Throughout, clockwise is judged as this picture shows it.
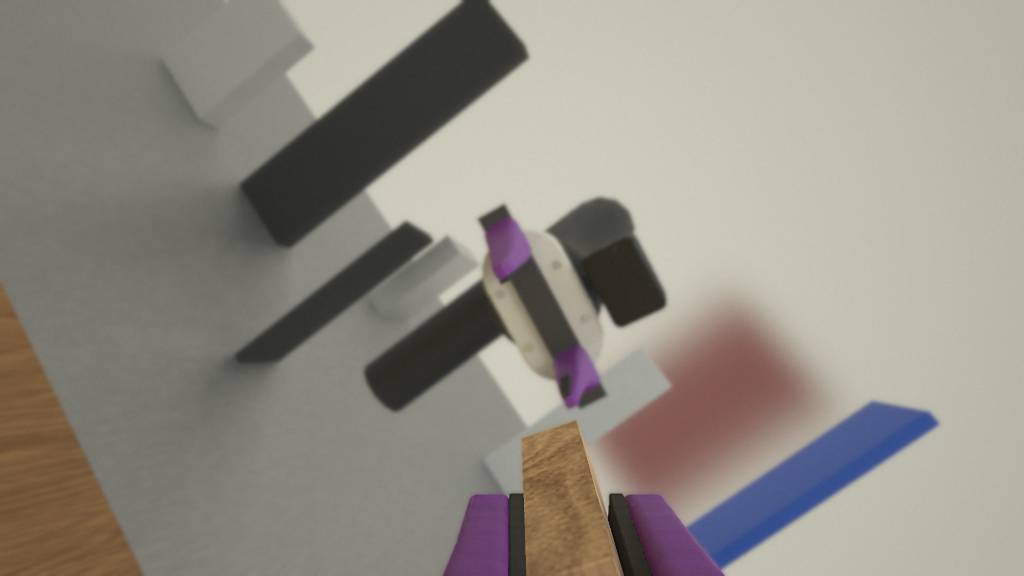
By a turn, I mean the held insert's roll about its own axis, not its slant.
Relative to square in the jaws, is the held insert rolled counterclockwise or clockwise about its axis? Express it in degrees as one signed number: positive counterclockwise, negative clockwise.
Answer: 19.7

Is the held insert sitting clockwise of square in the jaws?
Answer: No
